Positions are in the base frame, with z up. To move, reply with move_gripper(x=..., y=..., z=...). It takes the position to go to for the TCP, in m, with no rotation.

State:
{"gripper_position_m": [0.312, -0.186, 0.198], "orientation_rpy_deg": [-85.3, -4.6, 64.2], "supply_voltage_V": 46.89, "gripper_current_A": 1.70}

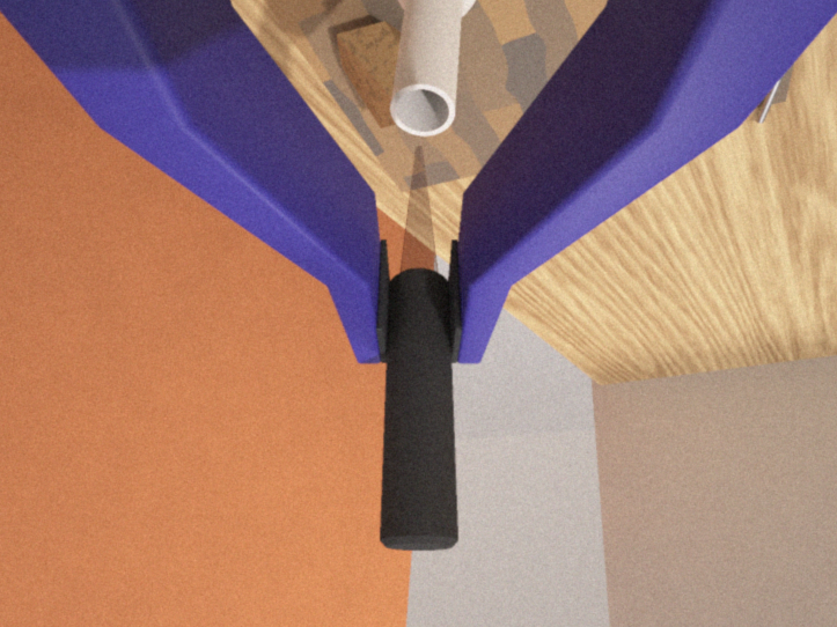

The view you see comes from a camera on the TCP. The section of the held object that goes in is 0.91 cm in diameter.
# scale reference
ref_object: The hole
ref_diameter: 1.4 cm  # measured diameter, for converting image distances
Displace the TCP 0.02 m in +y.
move_gripper(x=0.312, y=-0.166, z=0.198)

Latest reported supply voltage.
46.89 V
